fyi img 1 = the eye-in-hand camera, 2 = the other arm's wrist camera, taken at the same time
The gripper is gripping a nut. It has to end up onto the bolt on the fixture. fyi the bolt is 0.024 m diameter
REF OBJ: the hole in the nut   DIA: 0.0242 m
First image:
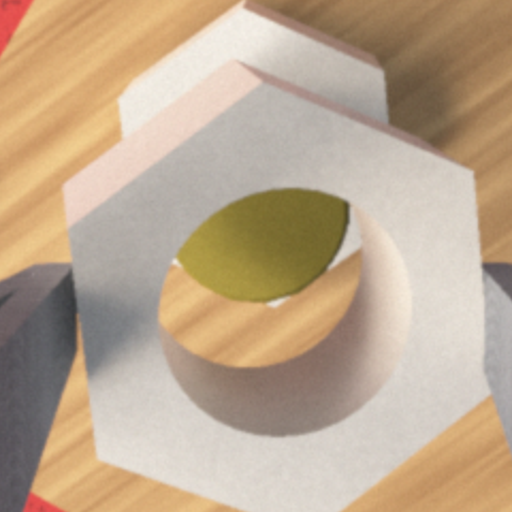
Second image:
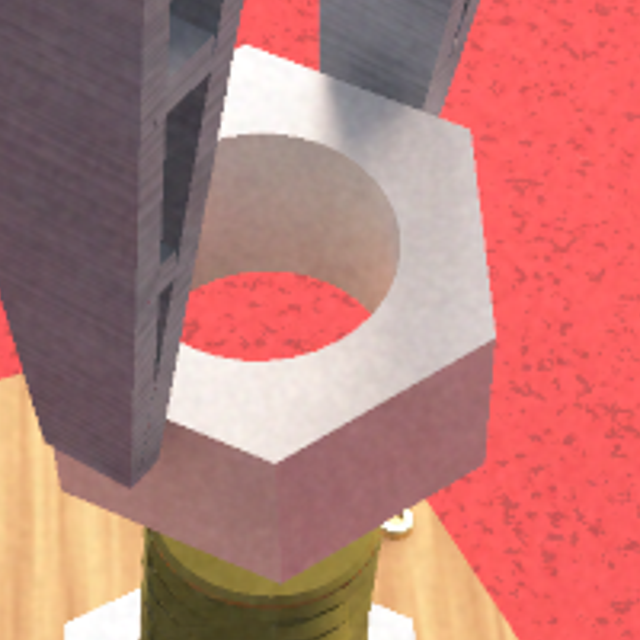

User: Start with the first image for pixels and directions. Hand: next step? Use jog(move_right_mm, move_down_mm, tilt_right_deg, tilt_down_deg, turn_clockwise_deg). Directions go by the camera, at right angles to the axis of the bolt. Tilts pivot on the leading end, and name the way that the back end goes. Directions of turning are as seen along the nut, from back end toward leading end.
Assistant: jog(-0.1, -1.1, -10, 0, 0)
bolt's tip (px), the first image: (255, 211)
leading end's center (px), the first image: (253, 259)
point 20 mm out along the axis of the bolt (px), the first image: (252, 253)
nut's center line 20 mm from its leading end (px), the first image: (286, 312)
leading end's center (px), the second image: (266, 377)
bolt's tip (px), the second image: (265, 508)
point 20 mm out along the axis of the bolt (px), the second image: (278, 370)
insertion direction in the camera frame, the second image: [-0.09, 0.60, 0.79]
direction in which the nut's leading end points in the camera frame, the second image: [0.00, 0.48, 0.88]
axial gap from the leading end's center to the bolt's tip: 18.4 mm
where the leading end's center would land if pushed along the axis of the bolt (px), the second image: (254, 503)
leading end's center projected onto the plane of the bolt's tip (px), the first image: (256, 220)

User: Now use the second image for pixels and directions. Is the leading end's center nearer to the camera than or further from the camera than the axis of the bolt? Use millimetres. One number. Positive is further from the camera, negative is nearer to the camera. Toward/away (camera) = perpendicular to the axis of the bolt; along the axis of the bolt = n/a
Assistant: 0.5

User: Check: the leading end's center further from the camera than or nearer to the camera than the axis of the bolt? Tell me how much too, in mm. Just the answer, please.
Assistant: further, 0.5 mm
